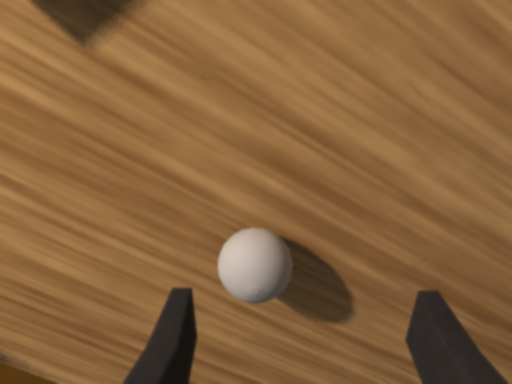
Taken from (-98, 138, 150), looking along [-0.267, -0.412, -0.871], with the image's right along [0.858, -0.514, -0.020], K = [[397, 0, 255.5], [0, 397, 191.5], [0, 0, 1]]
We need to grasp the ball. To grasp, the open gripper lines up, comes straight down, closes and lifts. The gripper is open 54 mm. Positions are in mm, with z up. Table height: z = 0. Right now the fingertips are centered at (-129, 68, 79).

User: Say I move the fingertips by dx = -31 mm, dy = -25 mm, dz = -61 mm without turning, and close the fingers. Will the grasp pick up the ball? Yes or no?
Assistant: Yes
